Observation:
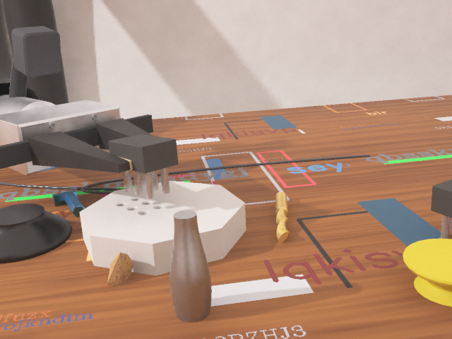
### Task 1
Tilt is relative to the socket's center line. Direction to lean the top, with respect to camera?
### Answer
Toward the camera.

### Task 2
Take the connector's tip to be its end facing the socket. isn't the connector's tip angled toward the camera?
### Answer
yes

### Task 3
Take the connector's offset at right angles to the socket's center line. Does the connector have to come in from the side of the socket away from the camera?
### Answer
No

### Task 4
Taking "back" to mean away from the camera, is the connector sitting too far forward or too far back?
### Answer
too far forward

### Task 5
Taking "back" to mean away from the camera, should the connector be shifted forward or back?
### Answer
back

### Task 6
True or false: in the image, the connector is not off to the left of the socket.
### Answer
True

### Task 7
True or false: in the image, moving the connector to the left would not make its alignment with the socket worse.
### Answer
True

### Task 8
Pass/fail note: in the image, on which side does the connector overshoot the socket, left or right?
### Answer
Right
